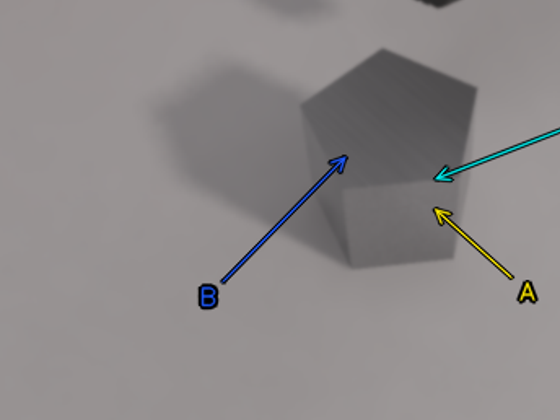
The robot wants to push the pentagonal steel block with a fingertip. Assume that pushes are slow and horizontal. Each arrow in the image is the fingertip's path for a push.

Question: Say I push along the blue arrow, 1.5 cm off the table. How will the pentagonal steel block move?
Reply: It slides, and turns clockwise by about 30° (seen from above).
